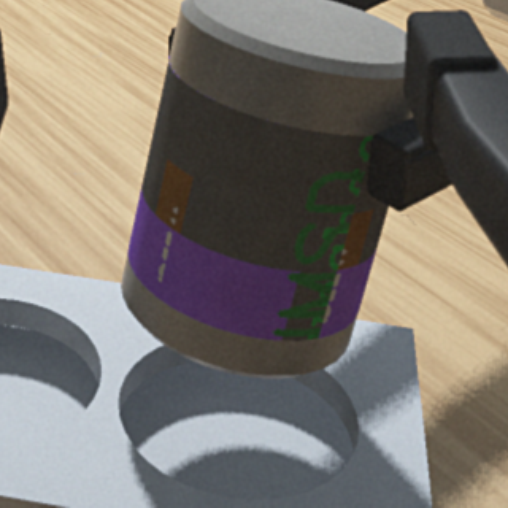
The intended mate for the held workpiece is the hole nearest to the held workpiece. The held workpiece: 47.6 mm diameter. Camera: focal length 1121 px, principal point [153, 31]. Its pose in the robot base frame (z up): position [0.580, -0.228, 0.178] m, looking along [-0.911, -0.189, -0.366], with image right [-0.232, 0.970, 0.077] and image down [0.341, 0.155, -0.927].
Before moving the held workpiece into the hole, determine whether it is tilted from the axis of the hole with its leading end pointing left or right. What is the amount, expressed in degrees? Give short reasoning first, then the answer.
Leading end at [233, 313]
50 mm back along its center line: [289, 87]
If it were straight, that would be at [260, 91]
The difference has a component of 28.6 px right
At about 5.31 px/mm, that's 28.6 / 5.31 = 5.4 mm
Its rear end leans asin(5.4 / 50) = 6° that way, so its leading end points left
=> left, 6°
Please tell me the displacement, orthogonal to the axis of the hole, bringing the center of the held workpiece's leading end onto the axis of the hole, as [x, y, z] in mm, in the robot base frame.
[3.9, 3.7, 0.0]
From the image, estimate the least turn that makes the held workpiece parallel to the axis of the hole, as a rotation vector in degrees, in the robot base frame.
[6, 6, 0]
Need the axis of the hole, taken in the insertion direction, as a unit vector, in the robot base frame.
[0.00, 0.00, -1.00]
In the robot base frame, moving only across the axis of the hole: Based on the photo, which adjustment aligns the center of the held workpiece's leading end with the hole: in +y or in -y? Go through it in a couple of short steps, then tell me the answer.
Move right ≈ 3.4 mm, along [-0.09, 1.00, 0.00]
Move away from the camera ≈ -4.2 mm, along [-1.00, -0.09, 0.00]
y: 3.4 × 1.0 + -4.2 × -0.09 = 3.8 mm
=> +y
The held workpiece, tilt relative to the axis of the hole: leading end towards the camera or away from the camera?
towards
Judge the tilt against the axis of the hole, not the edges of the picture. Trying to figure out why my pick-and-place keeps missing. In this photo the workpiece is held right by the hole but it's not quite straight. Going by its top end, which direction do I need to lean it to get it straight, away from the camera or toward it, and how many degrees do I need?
Toward the camera, 6°
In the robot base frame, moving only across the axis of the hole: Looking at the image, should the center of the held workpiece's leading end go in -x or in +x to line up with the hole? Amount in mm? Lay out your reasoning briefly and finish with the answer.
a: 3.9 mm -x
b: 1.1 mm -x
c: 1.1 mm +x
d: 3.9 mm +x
Move right ≈ 3.4 mm, along [-0.09, 1.00, 0.00]
Move away from the camera ≈ -4.2 mm, along [-1.00, -0.09, 0.00]
x: 3.4 × -0.09 + -4.2 × -1.0 = 3.9 mm
=> d
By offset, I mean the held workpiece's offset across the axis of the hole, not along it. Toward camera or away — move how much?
4.2 mm toward the camera.
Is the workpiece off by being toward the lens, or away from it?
Away from the lens, 4.2 mm.
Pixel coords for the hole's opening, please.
[238, 408]
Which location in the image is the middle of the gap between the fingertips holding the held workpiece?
[274, 112]
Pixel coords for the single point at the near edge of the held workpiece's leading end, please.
[226, 372]
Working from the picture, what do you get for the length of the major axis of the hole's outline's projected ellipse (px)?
243 px
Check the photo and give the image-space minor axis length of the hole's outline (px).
161 px
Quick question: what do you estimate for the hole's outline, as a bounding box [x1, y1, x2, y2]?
[118, 334, 357, 499]
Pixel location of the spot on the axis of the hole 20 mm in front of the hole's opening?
[248, 328]
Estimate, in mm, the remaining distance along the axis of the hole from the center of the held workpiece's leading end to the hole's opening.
20.1 mm
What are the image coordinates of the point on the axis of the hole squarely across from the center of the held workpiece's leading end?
[248, 328]
